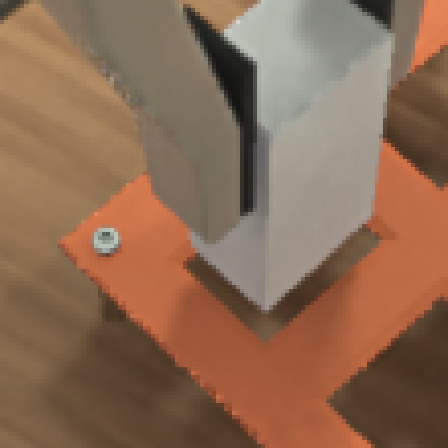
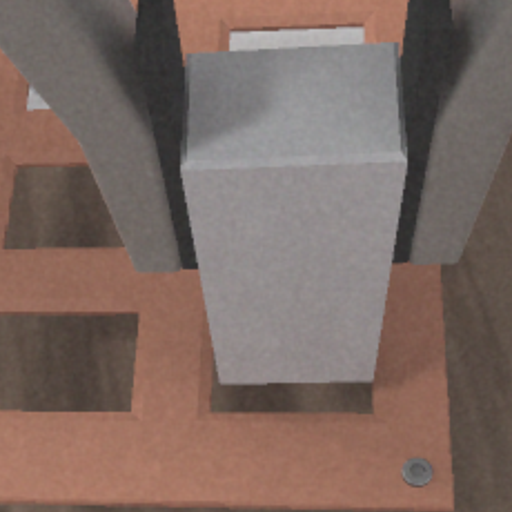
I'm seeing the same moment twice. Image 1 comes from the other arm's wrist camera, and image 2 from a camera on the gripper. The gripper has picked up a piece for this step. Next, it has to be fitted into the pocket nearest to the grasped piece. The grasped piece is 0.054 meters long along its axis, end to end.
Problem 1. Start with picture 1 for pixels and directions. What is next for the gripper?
It's lined up and straight, so guide it straight in.

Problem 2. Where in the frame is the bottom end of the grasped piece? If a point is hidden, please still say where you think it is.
(281, 233)

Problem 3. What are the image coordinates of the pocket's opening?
(283, 249)

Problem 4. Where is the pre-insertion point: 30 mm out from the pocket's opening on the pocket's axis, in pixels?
(287, 156)

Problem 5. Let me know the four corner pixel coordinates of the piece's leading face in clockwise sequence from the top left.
(196, 247), (297, 159), (364, 218), (264, 309)

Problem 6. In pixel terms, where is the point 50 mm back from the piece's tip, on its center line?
(288, 61)

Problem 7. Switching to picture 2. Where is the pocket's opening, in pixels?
(291, 357)

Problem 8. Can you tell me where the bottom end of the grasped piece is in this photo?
(295, 338)

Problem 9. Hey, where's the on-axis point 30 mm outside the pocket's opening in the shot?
(289, 256)

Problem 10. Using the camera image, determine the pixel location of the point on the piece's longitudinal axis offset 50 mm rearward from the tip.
(292, 123)

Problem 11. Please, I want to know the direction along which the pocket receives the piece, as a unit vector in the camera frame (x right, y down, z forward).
[0.10, 0.40, 0.91]

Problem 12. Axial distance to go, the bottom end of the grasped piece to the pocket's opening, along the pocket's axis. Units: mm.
6.5 mm

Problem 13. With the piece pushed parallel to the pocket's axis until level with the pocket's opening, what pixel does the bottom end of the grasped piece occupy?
(295, 357)

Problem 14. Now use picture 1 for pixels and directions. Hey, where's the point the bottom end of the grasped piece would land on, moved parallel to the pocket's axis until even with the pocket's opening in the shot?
(280, 252)
